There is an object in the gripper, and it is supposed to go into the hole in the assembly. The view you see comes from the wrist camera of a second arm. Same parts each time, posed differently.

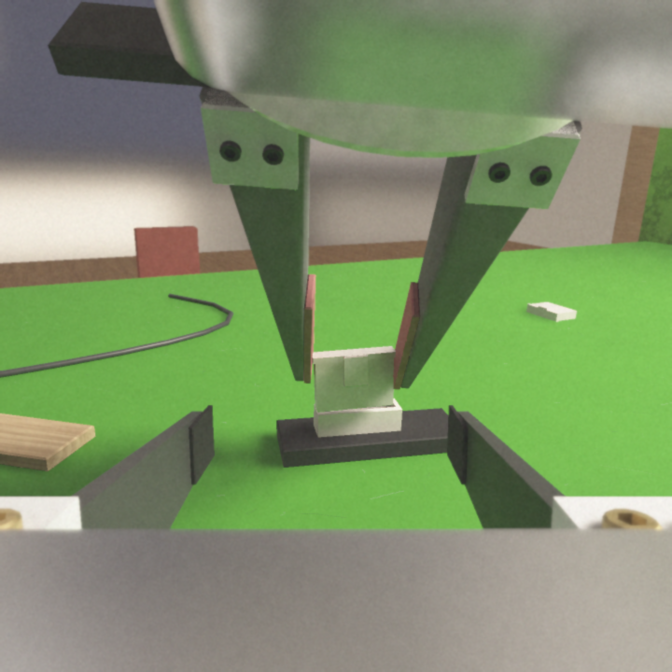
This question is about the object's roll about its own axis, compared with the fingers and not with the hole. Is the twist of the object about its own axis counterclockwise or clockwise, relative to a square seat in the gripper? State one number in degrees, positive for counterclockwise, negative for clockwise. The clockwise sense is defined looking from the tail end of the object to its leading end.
11
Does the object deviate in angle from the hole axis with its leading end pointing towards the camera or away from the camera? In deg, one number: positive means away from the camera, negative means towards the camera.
0

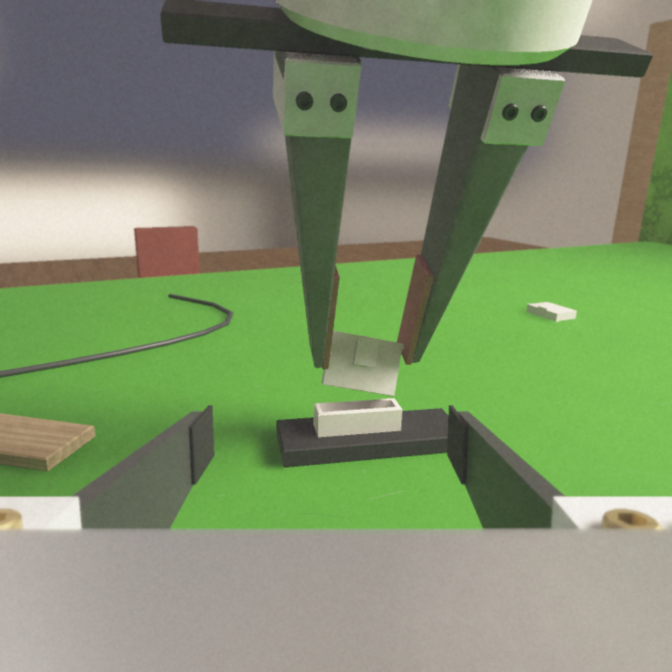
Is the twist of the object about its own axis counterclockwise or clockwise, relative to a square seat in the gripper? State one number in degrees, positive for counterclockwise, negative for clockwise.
-1
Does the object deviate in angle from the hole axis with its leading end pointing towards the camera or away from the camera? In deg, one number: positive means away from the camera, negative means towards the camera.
-20

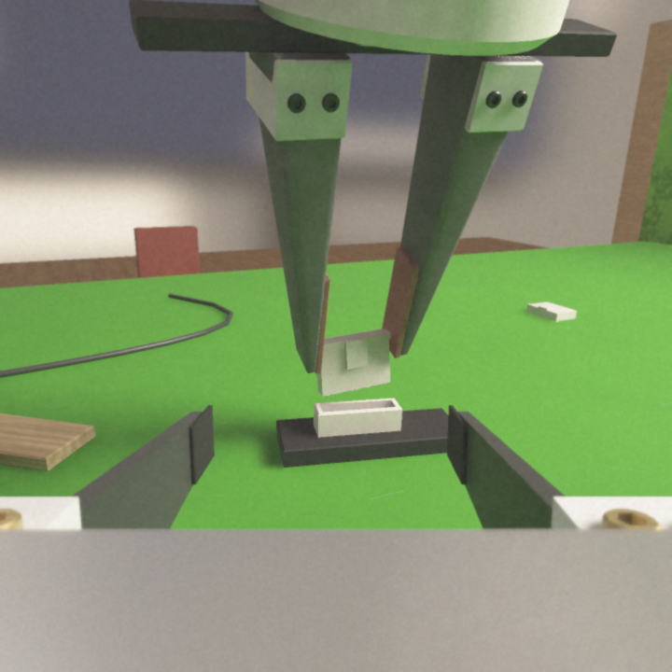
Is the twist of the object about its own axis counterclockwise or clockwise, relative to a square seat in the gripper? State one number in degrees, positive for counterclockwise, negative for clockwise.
0
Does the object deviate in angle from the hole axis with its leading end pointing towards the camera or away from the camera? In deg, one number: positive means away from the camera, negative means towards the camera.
1

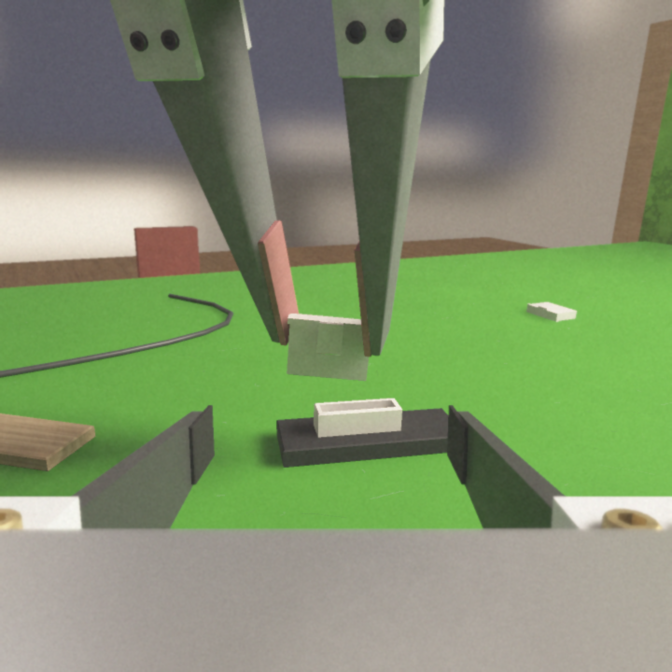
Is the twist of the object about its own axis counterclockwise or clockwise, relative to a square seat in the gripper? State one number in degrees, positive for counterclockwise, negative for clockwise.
18
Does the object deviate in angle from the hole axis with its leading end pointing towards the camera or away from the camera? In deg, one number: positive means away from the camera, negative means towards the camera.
0

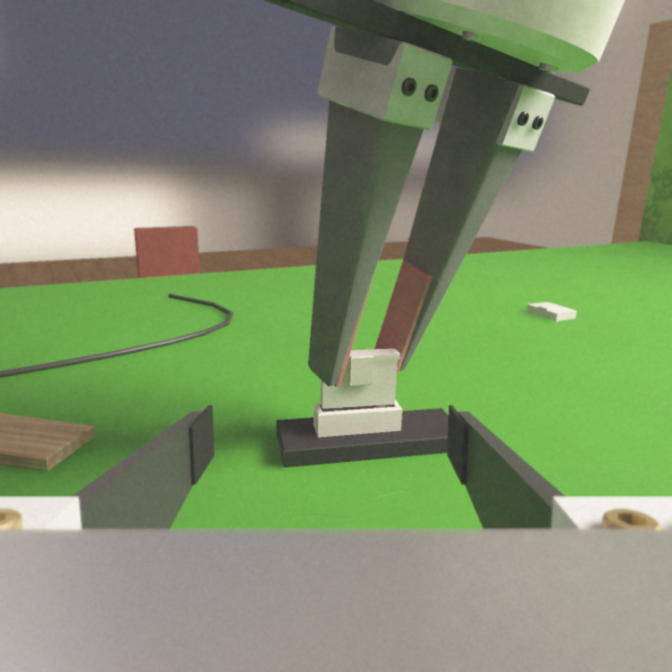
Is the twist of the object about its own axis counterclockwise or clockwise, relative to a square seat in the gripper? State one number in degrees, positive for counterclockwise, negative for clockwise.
-28
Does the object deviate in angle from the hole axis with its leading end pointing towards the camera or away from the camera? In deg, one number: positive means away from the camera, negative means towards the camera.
0

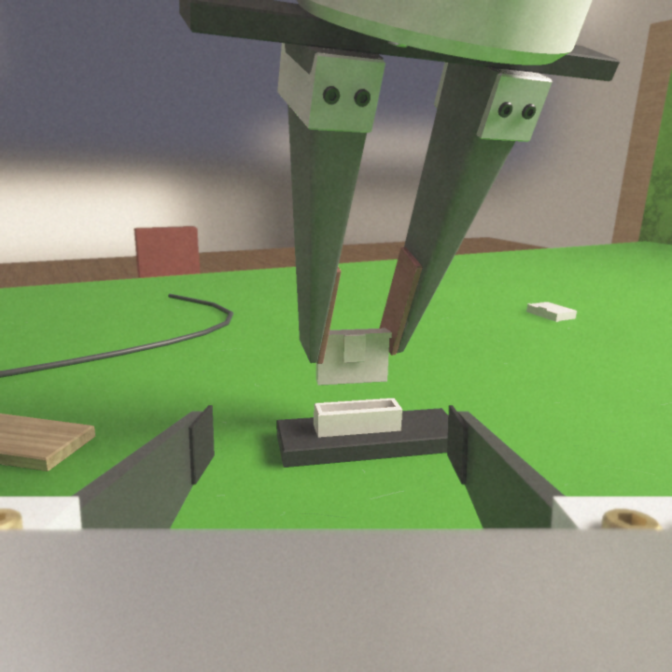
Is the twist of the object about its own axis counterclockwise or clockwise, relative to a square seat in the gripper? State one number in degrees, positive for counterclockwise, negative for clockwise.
-12
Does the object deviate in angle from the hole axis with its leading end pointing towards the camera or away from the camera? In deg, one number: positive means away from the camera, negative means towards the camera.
0

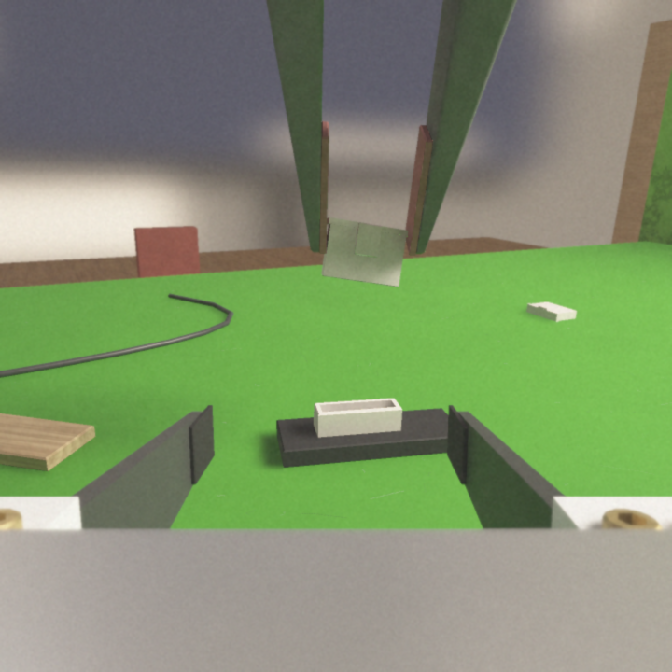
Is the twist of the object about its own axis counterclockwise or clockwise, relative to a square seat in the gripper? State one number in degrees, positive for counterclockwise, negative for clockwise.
7
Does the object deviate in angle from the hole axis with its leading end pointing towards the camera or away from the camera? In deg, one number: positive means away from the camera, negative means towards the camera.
-11

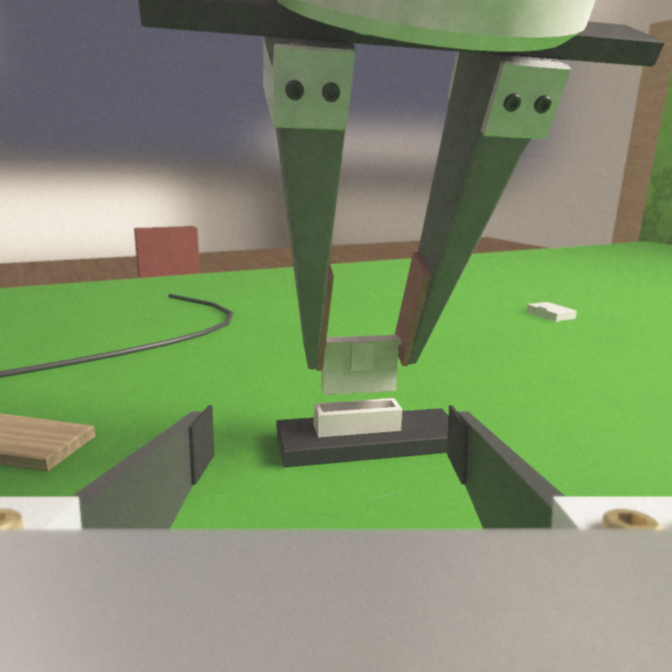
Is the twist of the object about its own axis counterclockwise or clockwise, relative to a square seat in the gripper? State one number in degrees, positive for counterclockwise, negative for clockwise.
0
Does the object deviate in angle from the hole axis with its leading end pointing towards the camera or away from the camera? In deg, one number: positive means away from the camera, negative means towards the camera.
0
